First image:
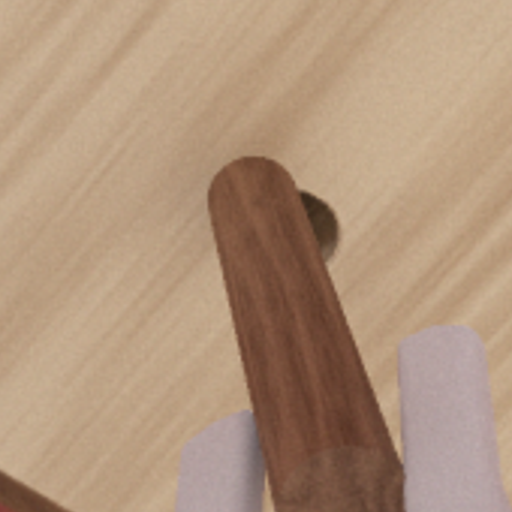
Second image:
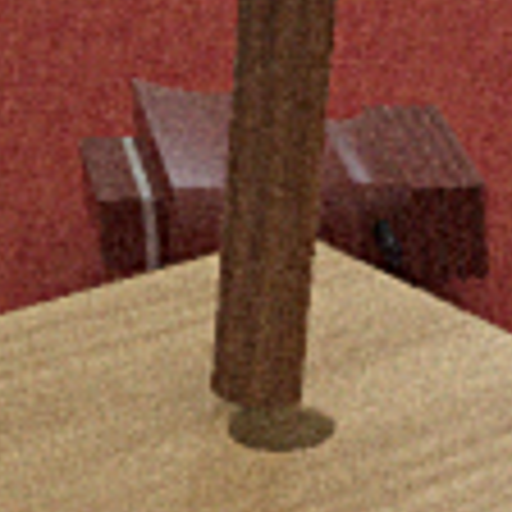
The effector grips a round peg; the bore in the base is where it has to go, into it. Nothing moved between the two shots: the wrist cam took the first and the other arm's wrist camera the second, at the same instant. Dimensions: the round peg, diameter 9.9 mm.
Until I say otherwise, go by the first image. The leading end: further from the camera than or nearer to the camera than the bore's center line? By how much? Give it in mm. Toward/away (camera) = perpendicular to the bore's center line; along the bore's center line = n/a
5 mm nearer
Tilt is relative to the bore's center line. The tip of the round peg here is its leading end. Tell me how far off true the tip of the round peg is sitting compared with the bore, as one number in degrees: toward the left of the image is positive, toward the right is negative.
5.8°
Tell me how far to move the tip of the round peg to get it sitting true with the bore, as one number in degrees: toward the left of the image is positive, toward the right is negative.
-5.8°
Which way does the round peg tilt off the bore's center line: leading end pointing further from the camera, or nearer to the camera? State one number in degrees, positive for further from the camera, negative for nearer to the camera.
9.7
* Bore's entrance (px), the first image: [288, 236]
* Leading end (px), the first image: [252, 199]
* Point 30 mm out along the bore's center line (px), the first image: [293, 393]
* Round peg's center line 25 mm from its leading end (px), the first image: [277, 283]
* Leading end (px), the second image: [256, 394]
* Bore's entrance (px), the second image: [280, 427]
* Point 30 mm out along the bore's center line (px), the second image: [263, 168]
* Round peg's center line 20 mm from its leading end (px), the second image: [270, 220]
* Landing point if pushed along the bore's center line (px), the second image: [256, 403]
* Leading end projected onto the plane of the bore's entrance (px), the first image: [252, 194]
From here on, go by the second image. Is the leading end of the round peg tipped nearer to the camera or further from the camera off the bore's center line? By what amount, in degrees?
7.9° nearer
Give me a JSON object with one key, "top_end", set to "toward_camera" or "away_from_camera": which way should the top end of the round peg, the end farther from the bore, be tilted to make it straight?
{"top_end": "toward_camera"}
